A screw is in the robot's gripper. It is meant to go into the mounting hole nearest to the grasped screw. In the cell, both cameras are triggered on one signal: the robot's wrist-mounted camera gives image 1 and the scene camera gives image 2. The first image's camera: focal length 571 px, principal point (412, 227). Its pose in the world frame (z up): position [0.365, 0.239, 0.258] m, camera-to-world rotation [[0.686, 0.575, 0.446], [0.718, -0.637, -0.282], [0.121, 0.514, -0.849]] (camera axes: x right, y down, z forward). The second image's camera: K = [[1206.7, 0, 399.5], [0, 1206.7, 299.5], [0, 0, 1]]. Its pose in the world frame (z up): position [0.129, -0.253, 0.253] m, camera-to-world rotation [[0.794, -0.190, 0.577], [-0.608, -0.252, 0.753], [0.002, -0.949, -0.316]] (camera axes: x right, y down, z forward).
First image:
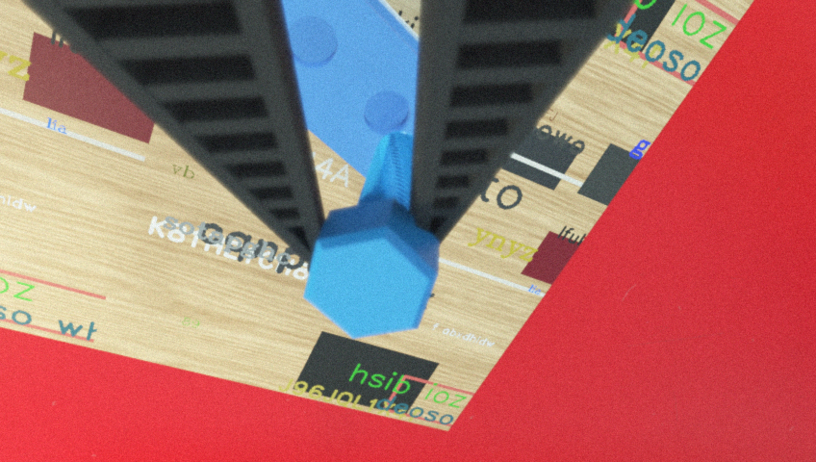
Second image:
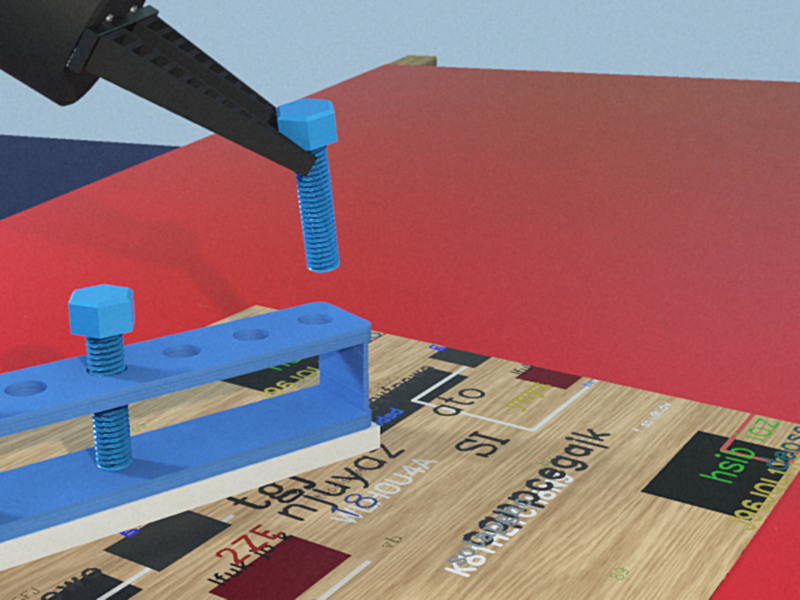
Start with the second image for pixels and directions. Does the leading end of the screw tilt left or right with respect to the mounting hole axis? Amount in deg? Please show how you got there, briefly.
Leading end at (323, 265)
50 mm back along its center line: (311, 166)
If it were straight, that would be at (321, 160)
The difference has a component of 10.0 px left
At about 2.21 px/mm, that's 10.0 / 2.21 = 4.5 mm
Its rear end leans asin(4.5 / 50) = 5° that way, so its leading end points right
Answer: 5 deg right
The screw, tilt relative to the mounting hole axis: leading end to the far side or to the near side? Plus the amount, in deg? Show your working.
If it were straight, the screw would be seen about 73° from end-on
It's seen about 63° from end-on
Its rear end leans 73 - 63 = 10° to the near side, so its leading end points to the far side
Answer: 10 deg to the far side
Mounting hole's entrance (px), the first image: (387, 113)
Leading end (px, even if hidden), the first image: (400, 153)
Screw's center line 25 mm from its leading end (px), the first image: (392, 184)
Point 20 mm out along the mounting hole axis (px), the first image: (392, 135)
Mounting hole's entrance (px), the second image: (315, 319)
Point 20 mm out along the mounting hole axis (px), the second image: (314, 279)
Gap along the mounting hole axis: 26.2 mm
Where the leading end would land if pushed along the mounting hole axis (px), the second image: (324, 318)
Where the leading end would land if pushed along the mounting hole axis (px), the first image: (392, 124)
